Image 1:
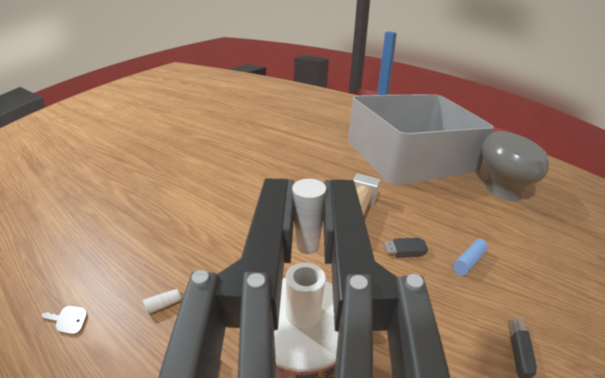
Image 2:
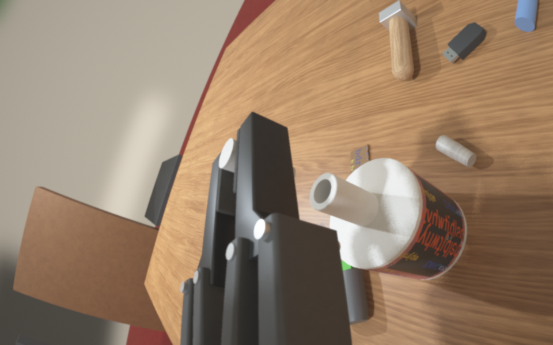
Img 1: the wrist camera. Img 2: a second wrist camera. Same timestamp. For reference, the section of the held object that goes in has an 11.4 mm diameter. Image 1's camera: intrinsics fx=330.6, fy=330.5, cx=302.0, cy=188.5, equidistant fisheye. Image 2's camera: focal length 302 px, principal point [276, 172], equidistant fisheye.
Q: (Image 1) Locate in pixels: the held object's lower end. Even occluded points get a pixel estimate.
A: [308, 246]

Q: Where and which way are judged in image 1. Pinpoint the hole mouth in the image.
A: [305, 276]

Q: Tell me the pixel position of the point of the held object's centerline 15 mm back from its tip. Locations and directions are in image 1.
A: [308, 218]

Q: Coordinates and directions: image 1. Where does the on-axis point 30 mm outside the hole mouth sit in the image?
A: [309, 226]

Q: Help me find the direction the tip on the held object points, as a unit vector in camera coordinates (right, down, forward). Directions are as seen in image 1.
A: [0.00, 0.82, 0.57]

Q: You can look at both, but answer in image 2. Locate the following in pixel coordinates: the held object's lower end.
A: [289, 177]

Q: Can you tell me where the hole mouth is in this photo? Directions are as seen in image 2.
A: [322, 191]

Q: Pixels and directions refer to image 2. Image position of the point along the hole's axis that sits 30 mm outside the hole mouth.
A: [268, 168]

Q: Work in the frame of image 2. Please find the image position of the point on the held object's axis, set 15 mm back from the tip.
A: [258, 165]

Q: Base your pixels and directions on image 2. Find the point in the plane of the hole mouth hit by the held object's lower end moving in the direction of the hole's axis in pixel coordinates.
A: [322, 191]

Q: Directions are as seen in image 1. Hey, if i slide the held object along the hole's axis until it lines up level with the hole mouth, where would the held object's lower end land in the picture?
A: [305, 276]

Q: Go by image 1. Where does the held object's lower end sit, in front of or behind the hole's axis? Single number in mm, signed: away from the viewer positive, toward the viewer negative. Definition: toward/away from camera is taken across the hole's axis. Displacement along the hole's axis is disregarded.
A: 0.0

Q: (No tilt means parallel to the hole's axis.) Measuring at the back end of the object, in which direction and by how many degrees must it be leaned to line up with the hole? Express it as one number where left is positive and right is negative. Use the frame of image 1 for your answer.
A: -2°

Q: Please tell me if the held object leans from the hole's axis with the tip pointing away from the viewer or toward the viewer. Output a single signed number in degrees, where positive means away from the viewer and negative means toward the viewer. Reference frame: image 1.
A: 0

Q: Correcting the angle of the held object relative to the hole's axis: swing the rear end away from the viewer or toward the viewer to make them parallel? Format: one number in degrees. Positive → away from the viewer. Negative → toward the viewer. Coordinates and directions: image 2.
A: -1
